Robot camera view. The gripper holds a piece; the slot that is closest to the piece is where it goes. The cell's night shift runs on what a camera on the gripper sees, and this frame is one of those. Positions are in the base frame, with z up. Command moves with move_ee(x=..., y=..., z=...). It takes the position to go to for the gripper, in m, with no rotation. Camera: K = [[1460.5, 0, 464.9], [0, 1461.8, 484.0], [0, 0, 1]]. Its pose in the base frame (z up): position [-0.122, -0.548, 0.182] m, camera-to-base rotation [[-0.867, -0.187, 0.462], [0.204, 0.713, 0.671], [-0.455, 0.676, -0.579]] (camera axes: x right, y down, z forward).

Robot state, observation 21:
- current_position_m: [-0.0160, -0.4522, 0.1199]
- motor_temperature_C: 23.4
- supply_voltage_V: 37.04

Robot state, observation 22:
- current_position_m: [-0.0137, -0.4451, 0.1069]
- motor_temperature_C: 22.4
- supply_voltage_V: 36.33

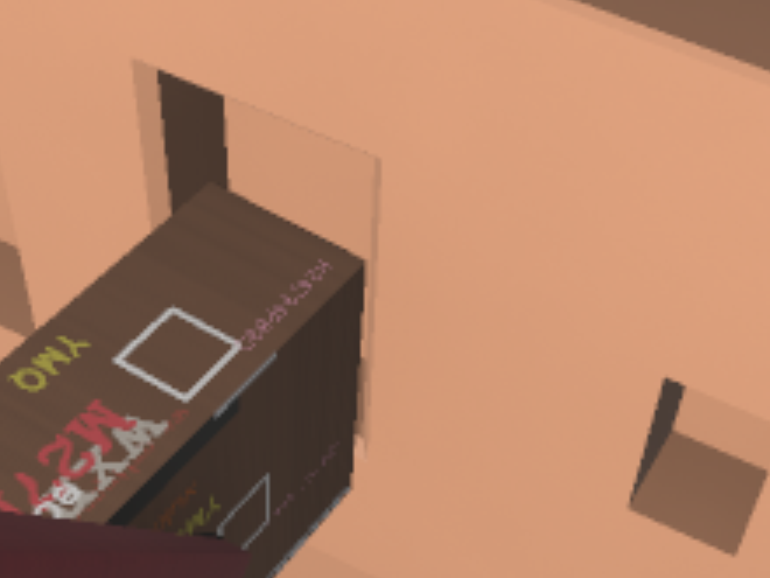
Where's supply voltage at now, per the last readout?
36.33 V
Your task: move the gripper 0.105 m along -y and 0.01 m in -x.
move_ee(x=-0.0237, y=-0.5501, z=0.1069)
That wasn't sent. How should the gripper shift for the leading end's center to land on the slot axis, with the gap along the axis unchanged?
move_ee(x=-0.0054, y=-0.4483, z=0.1069)
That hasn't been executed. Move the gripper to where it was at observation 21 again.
move_ee(x=-0.0160, y=-0.4522, z=0.1199)
